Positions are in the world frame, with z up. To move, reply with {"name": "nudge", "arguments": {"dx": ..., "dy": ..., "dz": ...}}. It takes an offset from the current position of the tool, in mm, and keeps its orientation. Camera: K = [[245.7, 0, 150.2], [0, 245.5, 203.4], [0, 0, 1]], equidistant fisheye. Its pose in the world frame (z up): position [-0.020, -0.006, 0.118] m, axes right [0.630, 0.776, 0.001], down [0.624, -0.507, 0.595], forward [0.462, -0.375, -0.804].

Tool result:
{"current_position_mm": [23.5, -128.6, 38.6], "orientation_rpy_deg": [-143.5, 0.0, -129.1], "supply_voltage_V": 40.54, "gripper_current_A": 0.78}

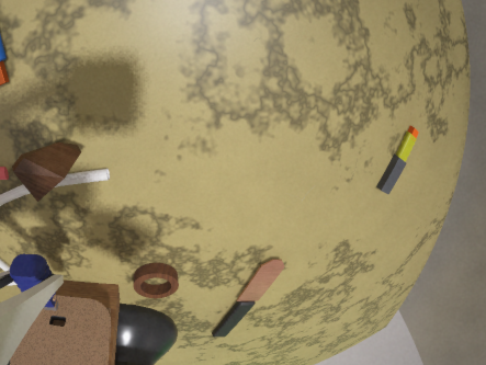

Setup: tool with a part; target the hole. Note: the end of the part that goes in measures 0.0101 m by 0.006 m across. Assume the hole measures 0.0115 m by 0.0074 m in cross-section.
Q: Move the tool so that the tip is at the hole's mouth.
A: {"name": "nudge", "arguments": {"dx": 13.7, "dy": -12.1, "dz": 2.0}}
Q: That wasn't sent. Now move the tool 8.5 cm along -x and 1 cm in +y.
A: {"name": "nudge", "arguments": {"dx": -85.0, "dy": 10.0, "dz": 0.0}}
